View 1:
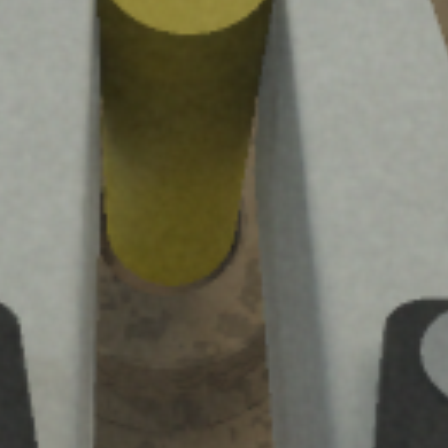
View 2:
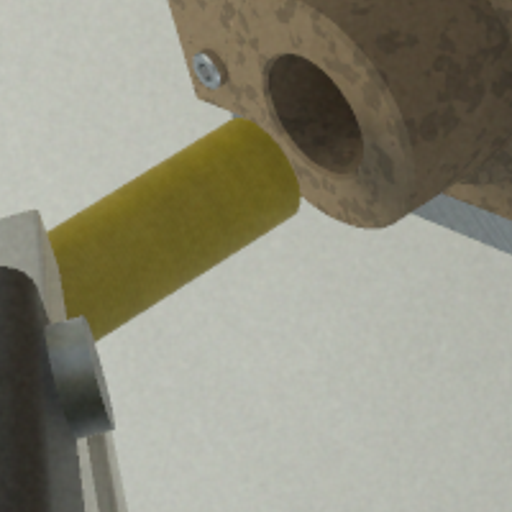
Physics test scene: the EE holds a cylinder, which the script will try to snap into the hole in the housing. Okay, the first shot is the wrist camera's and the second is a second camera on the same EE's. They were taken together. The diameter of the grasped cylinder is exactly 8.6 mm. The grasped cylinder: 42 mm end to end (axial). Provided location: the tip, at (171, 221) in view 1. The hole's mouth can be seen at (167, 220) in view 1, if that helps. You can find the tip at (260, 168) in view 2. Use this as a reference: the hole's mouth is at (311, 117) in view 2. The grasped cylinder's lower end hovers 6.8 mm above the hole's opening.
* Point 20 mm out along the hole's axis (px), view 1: (170, 120)
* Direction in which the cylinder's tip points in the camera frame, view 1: [-0.02, 0.46, 0.89]
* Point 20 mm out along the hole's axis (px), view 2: (102, 248)
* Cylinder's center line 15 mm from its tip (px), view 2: (98, 269)
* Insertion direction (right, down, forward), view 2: [0.83, -0.51, 0.22]
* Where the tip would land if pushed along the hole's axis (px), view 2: (330, 124)
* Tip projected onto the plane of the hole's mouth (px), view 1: (170, 251)
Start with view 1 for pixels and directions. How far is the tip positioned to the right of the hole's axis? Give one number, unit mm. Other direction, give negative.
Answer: +0.2
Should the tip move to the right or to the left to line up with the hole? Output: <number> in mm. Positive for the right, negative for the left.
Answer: -0.2
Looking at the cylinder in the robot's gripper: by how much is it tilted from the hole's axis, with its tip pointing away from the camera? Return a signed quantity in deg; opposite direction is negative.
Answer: 0
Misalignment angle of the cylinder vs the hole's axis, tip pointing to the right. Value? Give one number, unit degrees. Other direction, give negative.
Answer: 0
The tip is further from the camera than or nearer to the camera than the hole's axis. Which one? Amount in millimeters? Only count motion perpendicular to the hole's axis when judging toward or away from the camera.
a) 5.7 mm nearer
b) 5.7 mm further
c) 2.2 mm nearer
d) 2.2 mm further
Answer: c
